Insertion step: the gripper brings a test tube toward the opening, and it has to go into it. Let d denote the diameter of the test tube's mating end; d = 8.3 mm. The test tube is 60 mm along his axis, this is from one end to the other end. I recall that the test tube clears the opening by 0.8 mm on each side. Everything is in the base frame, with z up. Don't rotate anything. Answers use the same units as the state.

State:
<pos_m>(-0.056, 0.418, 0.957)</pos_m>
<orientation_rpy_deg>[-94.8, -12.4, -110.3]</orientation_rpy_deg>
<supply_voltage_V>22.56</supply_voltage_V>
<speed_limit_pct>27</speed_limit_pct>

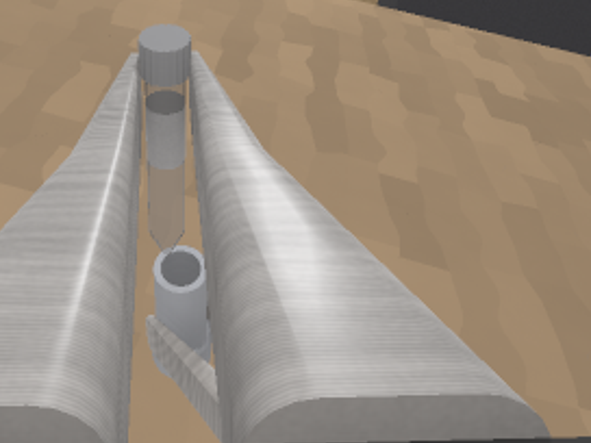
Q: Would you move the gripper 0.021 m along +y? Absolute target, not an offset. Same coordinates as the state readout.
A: (-0.056, 0.439, 0.957)
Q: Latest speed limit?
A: 27%
